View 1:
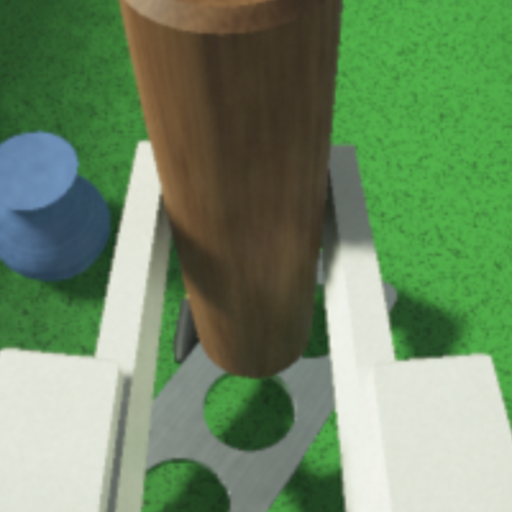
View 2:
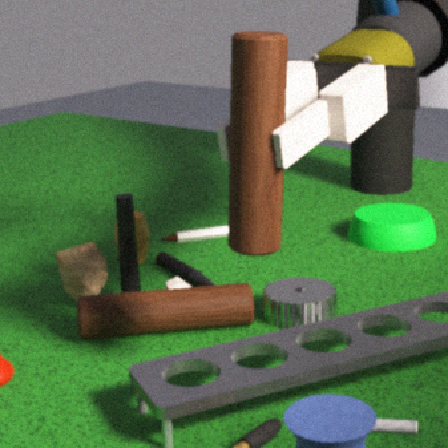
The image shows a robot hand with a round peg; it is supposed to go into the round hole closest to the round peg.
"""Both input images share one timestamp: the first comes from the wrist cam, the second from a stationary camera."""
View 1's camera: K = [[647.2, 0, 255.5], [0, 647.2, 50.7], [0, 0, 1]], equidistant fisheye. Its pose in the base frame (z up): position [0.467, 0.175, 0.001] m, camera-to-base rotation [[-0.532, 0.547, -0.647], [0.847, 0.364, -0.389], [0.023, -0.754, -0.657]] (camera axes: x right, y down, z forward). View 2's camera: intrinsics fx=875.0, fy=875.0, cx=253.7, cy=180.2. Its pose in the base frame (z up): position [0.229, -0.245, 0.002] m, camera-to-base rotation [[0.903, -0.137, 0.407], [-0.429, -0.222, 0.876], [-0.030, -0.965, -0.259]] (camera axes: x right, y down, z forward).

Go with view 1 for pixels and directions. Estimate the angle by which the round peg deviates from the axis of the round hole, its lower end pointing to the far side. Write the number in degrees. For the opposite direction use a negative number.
+1.6

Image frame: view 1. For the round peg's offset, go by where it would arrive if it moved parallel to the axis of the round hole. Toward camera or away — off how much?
2 mm away from the camera.

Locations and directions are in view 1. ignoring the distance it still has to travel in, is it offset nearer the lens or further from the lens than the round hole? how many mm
further from the lens, 2 mm

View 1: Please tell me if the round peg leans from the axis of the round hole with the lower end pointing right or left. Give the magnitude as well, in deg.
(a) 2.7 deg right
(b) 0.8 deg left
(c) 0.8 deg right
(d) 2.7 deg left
a
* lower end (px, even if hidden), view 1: (254, 329)
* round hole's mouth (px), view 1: (249, 408)
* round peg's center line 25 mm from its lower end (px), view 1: (251, 285)
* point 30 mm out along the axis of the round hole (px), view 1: (251, 378)
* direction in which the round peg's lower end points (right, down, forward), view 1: [0.03, 0.74, 0.68]
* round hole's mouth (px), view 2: (260, 355)
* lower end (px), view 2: (254, 248)
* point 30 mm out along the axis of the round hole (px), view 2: (258, 303)
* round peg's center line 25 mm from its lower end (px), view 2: (255, 201)
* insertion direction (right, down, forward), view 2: [0.03, 0.97, 0.26]
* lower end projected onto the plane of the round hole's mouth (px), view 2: (257, 356)
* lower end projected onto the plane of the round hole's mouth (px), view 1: (250, 403)

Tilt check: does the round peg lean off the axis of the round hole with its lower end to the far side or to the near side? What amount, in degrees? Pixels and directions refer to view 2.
far side, 0.3 deg
